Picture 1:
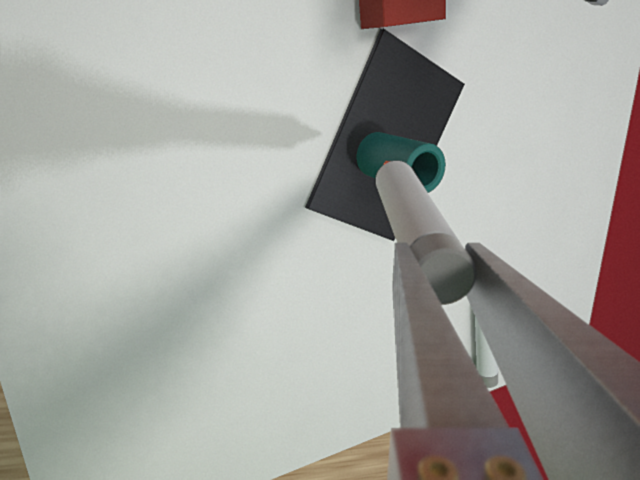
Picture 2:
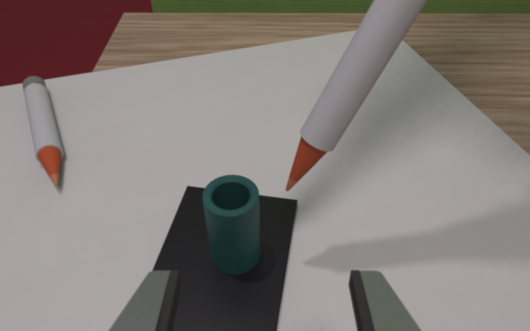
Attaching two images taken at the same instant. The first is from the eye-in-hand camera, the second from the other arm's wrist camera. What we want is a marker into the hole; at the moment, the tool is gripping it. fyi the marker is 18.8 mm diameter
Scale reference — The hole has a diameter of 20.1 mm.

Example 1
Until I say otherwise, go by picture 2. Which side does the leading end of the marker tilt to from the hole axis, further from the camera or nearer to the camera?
Nearer
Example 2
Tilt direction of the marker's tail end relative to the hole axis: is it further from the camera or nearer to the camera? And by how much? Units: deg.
Further, 10.4°
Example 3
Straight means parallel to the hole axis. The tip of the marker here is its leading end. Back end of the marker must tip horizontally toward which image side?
Left
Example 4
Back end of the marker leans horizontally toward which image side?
Right
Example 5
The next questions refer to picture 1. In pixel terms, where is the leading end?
x=386, y=162
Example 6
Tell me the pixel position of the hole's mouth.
x=425, y=169
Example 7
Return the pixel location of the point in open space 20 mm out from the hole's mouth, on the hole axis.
x=449, y=176
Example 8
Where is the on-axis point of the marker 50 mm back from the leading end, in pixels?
x=400, y=190
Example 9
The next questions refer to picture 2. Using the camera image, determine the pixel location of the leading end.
x=286, y=190
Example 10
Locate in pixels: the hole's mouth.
x=230, y=194
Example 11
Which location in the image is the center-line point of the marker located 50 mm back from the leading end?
x=333, y=111
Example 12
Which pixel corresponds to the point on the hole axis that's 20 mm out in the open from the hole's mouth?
x=228, y=166
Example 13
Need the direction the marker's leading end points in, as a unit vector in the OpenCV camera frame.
[-0.41, 0.76, 0.49]
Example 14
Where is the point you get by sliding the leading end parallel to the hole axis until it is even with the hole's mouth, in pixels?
x=286, y=192
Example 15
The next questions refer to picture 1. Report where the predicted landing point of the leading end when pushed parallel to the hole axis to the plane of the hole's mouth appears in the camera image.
x=384, y=162
